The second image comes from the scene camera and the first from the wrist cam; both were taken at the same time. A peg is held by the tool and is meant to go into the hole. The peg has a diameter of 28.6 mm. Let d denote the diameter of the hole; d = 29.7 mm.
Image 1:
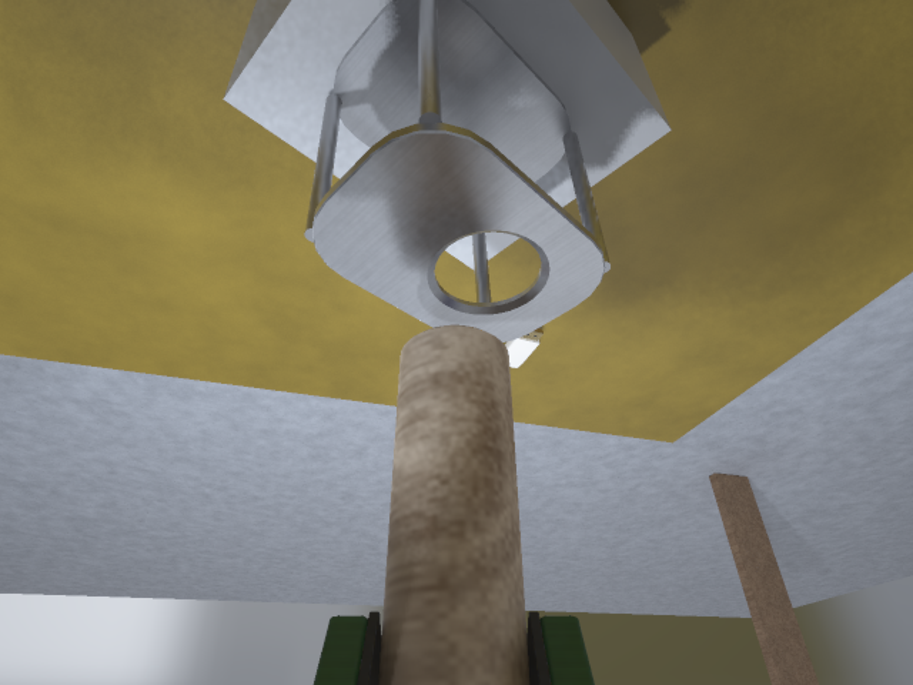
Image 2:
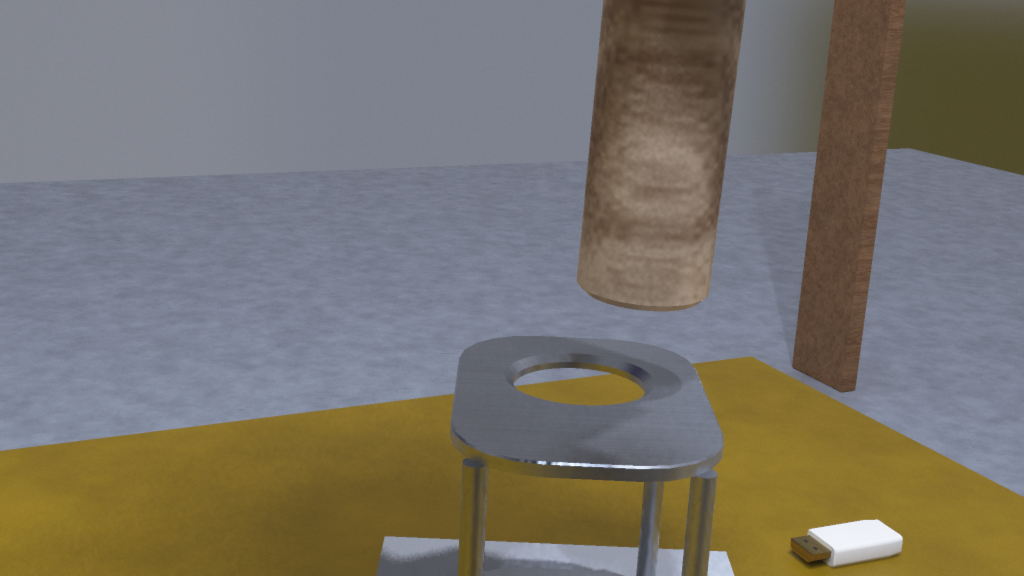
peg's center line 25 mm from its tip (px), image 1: [454, 439]

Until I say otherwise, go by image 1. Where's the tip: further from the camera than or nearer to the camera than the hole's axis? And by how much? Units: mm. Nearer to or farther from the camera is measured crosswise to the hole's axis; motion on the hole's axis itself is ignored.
further, 6.3 mm
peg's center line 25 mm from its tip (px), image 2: [654, 179]
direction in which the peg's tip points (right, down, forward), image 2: [-0.08, 0.95, 0.29]
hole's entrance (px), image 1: [488, 276]
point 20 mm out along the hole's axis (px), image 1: [493, 334]
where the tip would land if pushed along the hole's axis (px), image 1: [452, 294]
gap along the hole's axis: 21.0 mm
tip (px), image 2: [641, 292]
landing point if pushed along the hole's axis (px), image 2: [634, 383]
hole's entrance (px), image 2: [579, 377]

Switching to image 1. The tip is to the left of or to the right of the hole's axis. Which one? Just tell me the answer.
left

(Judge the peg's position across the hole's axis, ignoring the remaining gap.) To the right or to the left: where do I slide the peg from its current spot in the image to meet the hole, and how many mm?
To the right, 10.5 mm

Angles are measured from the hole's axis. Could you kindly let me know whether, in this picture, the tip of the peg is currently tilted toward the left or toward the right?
The tip is tilted toward the right.

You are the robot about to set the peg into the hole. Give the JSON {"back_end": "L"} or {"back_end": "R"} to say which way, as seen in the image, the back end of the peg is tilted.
{"back_end": "L"}
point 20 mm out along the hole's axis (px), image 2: [585, 291]
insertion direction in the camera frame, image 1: [-0.03, -0.83, 0.56]
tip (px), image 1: [454, 354]

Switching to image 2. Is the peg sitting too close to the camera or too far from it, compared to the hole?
Too close

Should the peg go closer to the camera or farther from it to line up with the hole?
Farther
